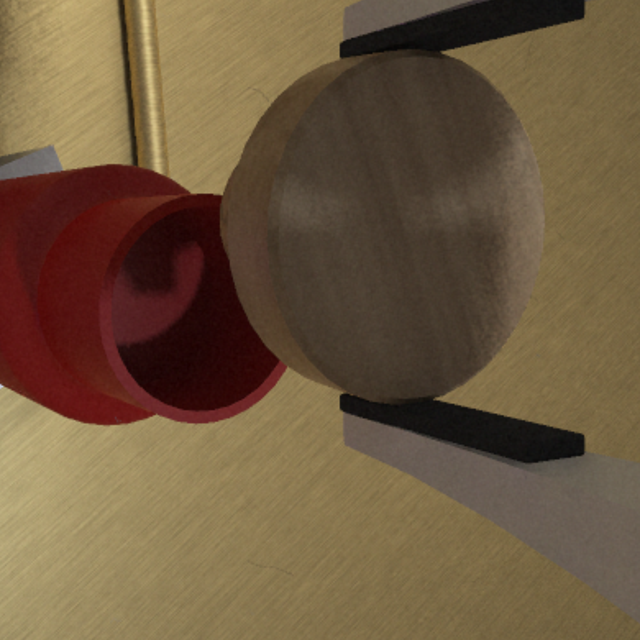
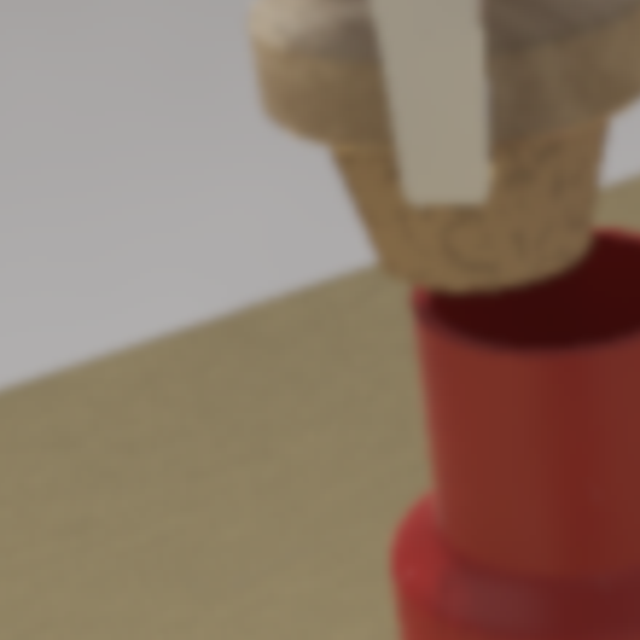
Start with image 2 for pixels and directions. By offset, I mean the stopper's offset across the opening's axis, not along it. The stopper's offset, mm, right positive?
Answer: -8.7 mm

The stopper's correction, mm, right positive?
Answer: 8.7 mm

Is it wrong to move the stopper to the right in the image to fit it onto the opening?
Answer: No

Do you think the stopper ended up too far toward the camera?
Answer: Yes

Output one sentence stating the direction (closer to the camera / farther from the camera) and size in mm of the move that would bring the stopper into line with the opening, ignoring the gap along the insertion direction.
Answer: Move it 14.3 mm farther from the camera.

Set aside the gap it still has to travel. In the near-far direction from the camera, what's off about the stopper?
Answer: It's too near the camera.

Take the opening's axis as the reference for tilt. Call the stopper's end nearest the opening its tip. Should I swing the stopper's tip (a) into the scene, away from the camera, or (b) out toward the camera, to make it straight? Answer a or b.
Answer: a
